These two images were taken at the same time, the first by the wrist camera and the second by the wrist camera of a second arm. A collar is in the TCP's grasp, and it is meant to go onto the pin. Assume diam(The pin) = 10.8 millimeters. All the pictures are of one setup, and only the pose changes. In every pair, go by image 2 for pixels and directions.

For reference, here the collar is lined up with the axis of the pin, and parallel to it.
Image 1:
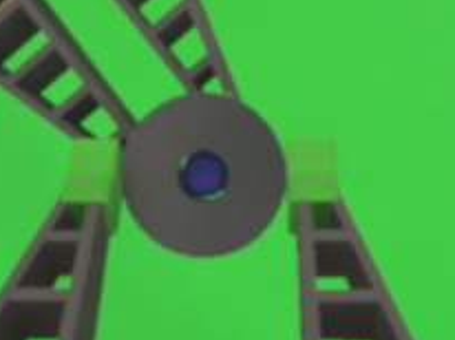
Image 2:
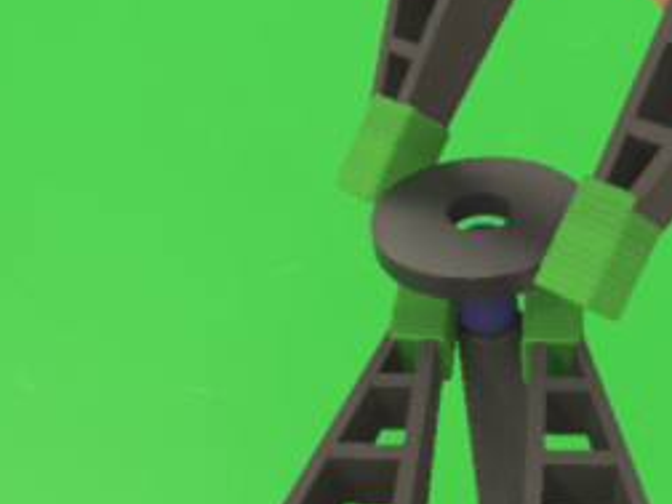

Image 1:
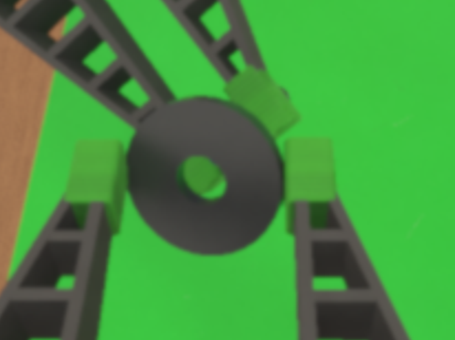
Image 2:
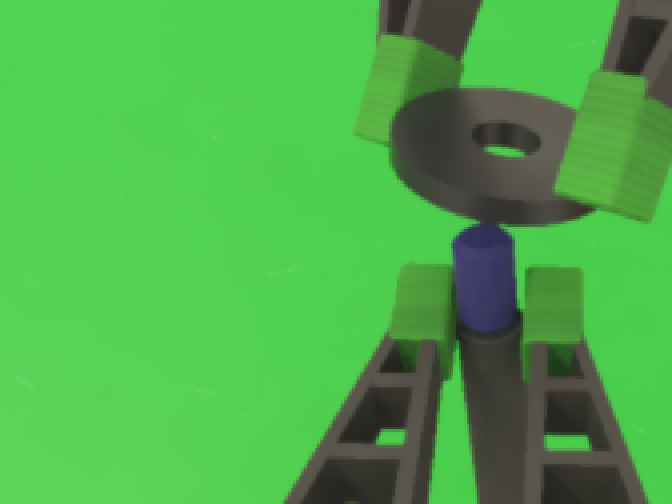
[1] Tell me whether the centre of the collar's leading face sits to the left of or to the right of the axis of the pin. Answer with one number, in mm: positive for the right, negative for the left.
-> +4
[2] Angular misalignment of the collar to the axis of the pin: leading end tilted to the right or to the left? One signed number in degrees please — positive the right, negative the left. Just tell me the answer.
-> -11.4
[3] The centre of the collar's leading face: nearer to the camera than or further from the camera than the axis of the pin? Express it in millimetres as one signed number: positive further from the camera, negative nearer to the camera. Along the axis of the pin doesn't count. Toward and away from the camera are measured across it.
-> +2
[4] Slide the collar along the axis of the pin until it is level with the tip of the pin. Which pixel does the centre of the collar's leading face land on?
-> (507, 228)

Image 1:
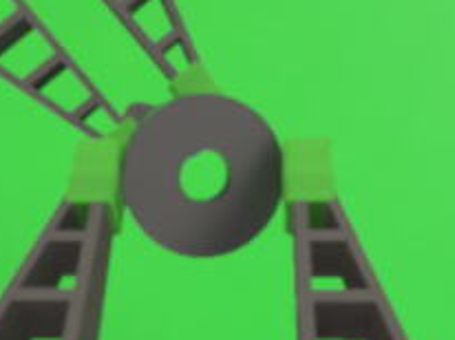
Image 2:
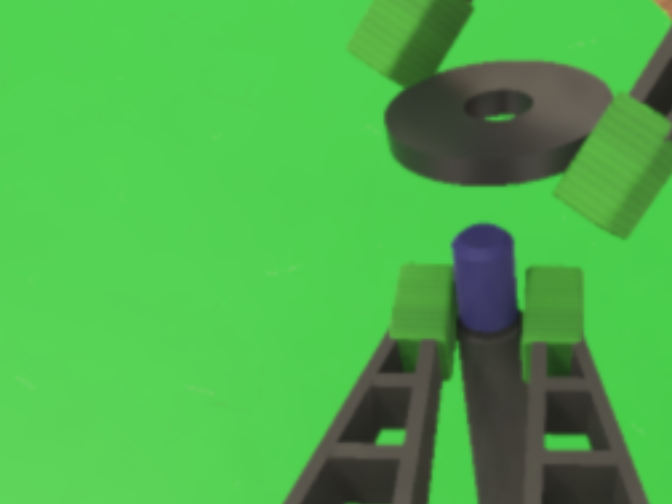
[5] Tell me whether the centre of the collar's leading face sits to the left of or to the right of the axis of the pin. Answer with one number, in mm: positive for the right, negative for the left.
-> +5
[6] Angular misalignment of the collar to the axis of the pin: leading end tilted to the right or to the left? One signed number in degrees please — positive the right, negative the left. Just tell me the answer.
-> +1.1
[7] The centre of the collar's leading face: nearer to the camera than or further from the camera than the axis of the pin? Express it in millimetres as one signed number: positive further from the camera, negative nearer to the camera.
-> +6
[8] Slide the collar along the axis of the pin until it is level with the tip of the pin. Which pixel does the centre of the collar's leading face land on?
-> (506, 215)

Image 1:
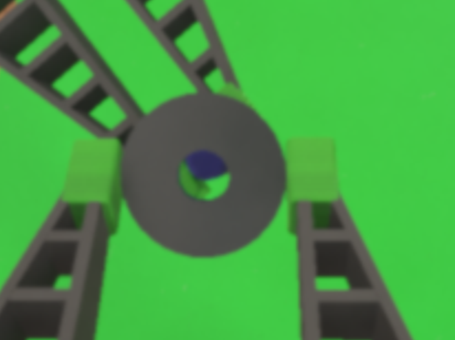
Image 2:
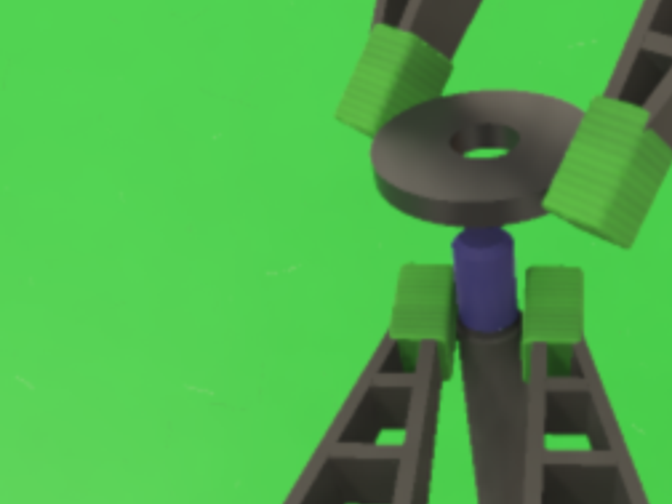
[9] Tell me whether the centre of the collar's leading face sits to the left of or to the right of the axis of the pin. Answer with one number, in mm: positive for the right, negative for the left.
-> +2
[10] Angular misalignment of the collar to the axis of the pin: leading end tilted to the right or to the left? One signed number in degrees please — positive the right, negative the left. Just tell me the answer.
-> 0.0
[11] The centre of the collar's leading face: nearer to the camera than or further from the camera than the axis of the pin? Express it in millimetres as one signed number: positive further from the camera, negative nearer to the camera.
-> +2
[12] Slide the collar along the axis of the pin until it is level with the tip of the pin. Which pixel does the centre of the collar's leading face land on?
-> (492, 227)
